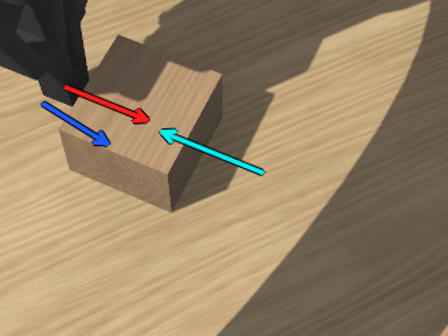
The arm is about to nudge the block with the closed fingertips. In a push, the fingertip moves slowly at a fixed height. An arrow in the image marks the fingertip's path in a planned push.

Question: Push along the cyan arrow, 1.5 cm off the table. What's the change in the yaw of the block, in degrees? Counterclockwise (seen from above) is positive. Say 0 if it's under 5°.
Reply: 0
